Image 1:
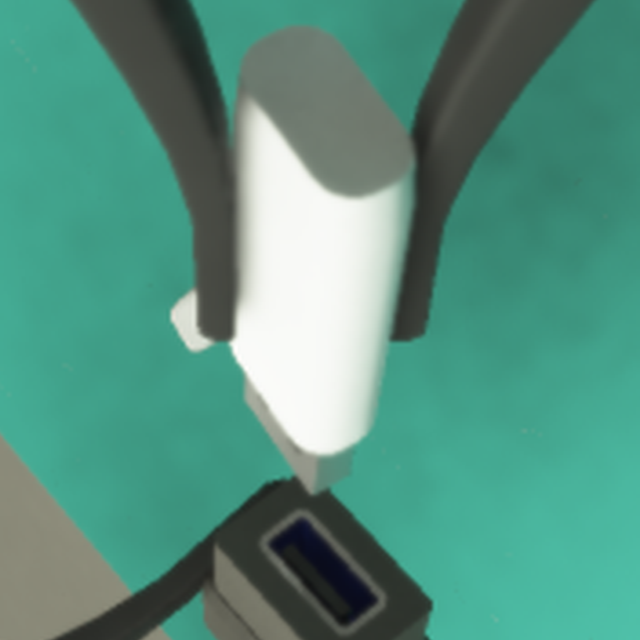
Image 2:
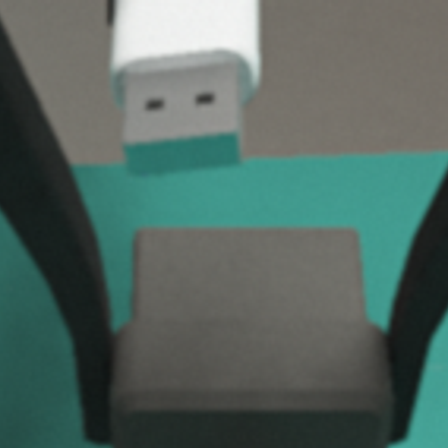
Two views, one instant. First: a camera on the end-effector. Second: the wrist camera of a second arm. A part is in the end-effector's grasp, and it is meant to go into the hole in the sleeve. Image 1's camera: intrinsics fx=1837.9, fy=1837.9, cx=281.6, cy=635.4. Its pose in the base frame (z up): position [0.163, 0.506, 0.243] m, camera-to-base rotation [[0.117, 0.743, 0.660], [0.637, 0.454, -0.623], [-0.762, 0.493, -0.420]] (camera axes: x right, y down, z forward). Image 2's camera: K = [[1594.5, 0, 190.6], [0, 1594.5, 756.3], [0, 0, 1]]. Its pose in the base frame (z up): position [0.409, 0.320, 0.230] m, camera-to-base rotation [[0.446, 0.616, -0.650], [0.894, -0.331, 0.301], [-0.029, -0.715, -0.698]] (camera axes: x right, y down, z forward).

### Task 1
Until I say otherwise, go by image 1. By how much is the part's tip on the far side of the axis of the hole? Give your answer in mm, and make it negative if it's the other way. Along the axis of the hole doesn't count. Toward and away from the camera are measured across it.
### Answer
+4.8

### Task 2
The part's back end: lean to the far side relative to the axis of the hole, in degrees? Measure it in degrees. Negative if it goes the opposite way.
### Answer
-1

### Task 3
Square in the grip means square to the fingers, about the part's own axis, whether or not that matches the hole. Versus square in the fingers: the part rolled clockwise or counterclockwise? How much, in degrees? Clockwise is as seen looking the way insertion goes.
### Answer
counterclockwise, 32 deg

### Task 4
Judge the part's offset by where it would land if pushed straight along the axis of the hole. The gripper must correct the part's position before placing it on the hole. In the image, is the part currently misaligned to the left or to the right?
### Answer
To the left

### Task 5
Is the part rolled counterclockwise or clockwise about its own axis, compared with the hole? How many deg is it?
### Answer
clockwise, 8 deg

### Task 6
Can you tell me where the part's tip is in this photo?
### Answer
[297, 436]

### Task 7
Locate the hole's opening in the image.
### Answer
[323, 571]

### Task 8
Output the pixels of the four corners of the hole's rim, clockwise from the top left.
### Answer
[265, 543], [302, 514], [381, 600], [343, 630]

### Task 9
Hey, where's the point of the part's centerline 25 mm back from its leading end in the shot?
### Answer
[309, 303]

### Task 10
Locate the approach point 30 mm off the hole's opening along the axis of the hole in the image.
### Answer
[337, 444]

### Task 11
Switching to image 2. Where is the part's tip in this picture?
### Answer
[182, 154]

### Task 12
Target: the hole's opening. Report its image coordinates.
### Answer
[244, 286]

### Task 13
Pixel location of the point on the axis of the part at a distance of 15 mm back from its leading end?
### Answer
[184, 68]

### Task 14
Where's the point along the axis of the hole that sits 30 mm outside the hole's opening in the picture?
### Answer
[239, 96]

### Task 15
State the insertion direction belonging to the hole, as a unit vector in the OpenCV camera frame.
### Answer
[0.00, 0.83, -0.56]

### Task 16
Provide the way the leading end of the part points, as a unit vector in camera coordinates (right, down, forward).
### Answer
[-0.01, 0.83, -0.55]

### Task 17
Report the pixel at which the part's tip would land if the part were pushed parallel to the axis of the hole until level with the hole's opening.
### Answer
[181, 292]

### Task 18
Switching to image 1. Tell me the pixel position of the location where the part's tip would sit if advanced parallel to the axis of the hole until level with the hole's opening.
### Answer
[291, 526]
